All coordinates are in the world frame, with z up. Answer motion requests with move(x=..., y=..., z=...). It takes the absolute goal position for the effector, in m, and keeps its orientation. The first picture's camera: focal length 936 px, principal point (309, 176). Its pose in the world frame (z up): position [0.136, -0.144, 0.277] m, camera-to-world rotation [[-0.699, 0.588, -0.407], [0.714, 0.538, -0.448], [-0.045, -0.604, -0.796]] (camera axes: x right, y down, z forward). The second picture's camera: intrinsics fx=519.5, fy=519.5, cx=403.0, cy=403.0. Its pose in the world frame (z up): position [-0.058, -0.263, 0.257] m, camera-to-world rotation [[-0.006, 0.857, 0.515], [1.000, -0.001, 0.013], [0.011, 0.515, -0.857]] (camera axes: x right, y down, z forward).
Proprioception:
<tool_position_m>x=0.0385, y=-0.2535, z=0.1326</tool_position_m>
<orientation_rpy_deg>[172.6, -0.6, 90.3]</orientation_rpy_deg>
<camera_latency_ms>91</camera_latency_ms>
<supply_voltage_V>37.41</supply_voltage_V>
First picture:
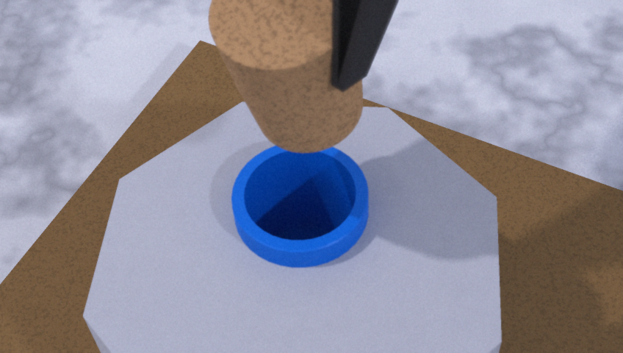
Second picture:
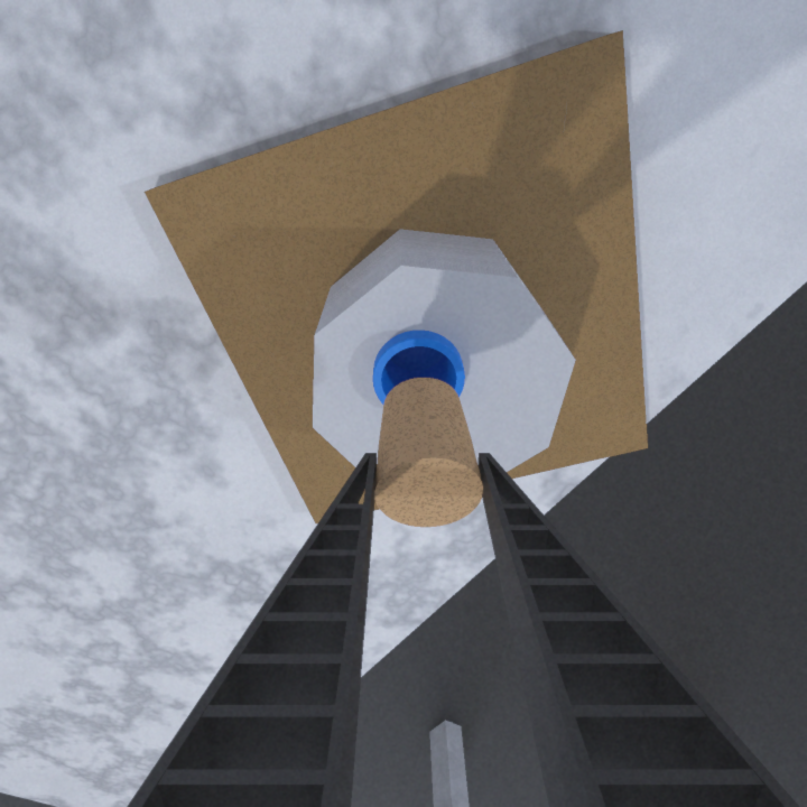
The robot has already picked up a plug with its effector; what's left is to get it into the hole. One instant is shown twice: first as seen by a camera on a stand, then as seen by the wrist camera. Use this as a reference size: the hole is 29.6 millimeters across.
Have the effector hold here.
move(x=0.0385, y=-0.2535, z=0.1326)

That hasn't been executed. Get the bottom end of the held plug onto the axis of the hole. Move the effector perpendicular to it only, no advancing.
move(x=0.0442, y=-0.2533, z=0.1326)
